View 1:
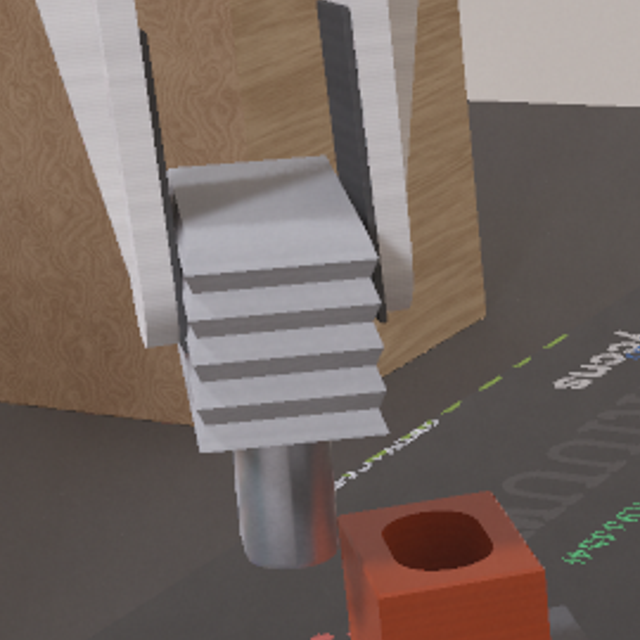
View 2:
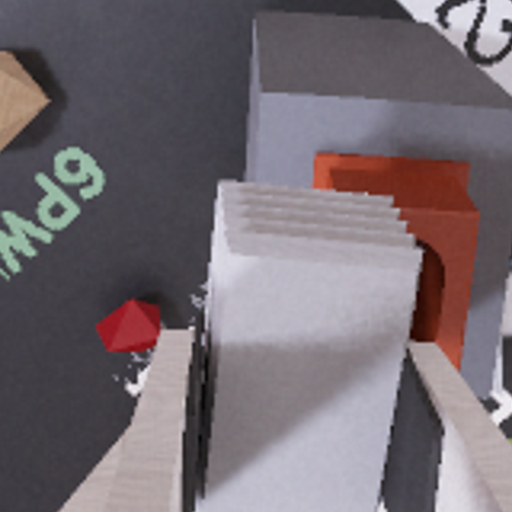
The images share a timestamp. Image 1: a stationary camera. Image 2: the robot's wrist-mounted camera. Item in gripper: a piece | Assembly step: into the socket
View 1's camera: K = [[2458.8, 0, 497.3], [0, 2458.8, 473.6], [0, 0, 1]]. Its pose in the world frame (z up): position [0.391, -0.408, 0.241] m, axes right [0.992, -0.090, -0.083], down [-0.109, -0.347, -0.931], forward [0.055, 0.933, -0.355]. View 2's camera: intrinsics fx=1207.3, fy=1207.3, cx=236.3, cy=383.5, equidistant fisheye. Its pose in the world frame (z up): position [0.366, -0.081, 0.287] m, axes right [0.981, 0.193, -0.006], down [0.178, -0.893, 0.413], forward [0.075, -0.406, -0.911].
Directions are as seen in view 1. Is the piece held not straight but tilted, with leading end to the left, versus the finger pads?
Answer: Yes
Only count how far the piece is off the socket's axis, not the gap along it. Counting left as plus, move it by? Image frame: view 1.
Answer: -17.5 mm
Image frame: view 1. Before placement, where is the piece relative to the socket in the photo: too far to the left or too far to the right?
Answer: It's too far to the left.
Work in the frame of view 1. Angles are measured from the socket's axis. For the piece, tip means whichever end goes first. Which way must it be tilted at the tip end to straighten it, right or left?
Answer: right
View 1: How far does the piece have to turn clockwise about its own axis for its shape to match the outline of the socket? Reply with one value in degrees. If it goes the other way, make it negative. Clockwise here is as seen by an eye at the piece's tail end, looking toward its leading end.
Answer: -3
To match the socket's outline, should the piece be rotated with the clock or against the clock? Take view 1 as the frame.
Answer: against
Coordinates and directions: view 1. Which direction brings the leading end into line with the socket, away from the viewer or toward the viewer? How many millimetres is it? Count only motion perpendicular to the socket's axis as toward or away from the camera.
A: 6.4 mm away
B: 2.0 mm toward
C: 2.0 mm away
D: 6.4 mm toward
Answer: C
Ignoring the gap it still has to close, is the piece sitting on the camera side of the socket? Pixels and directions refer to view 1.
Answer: Yes
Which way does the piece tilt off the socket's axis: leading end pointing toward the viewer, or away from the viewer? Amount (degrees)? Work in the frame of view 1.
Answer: 0 deg
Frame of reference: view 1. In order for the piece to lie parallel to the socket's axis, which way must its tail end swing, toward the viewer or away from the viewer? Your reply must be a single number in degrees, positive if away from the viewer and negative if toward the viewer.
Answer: 0
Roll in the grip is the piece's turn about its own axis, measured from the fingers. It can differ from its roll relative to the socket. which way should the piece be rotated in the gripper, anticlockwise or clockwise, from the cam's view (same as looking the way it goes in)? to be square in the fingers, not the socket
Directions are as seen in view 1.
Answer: anticlockwise
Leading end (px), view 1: x=289, y=541
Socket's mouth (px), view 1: x=437, y=539
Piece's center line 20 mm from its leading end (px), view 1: x=276, y=381
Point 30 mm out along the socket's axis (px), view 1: x=413, y=300
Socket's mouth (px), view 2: x=400, y=302
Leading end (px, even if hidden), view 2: x=275, y=299
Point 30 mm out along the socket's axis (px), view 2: x=430, y=391
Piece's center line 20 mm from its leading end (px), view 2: x=285, y=356
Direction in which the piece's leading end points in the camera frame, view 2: [-0.03, -0.41, 0.91]
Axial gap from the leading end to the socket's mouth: 2.7 mm
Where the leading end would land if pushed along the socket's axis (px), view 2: x=274, y=292
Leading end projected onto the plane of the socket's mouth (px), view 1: x=291, y=562
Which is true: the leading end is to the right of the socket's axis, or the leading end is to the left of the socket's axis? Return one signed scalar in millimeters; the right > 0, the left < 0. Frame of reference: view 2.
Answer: -16.9
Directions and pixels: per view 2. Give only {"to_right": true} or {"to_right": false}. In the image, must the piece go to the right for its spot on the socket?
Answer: {"to_right": true}
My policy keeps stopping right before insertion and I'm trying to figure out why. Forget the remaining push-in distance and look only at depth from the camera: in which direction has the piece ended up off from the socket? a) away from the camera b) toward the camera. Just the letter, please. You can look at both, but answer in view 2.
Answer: b
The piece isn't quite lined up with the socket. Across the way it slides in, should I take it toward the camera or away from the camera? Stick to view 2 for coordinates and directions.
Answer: away
